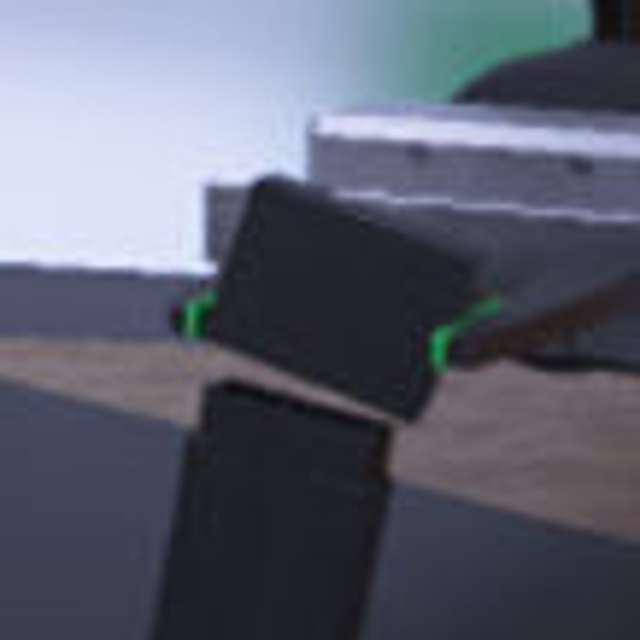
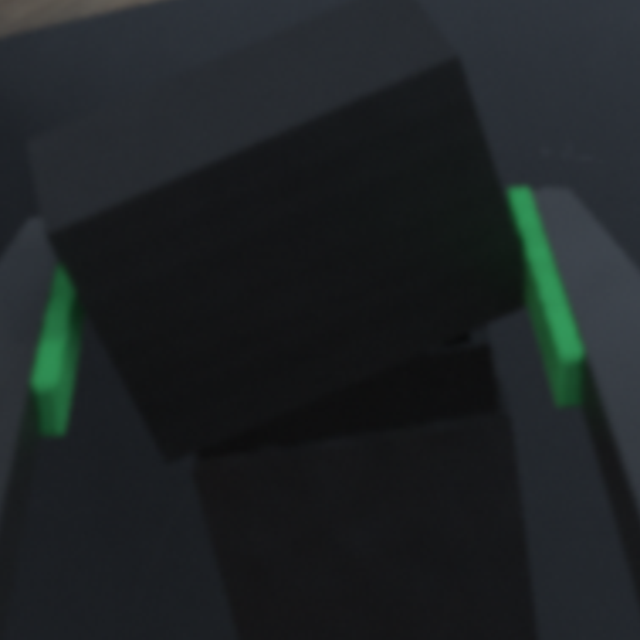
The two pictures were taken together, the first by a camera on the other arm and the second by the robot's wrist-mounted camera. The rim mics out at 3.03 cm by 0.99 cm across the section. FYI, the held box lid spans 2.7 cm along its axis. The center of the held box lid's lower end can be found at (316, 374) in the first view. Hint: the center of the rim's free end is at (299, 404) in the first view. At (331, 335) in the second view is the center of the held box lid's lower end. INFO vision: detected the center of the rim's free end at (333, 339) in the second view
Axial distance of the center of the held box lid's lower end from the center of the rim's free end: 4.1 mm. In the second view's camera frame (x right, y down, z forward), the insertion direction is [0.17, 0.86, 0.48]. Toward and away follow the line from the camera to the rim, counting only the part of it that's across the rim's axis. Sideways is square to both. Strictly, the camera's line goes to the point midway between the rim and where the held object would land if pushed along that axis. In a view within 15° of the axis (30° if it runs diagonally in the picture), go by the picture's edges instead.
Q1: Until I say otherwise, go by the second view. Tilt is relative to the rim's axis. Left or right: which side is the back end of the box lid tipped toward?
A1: Left
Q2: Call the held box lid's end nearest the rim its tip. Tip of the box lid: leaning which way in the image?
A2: Right
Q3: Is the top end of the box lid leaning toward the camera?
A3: Yes
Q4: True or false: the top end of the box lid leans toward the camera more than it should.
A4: True
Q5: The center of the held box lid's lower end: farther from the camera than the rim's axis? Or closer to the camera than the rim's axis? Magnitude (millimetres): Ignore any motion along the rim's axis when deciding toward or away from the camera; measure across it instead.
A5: closer, 5.1 mm
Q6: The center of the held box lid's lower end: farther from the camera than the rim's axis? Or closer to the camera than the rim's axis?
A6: closer
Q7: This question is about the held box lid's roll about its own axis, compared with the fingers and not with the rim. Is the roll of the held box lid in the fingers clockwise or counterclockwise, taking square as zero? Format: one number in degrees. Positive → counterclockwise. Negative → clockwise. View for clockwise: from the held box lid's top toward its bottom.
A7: 13
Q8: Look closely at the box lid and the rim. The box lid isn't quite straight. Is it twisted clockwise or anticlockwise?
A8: anticlockwise
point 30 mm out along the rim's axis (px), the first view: (330, 219)
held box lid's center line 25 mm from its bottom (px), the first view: (367, 228)
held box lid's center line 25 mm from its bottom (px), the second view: (241, 123)
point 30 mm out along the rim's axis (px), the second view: (279, 68)
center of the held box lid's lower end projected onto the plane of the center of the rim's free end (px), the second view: (337, 369)
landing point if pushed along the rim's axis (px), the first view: (311, 398)
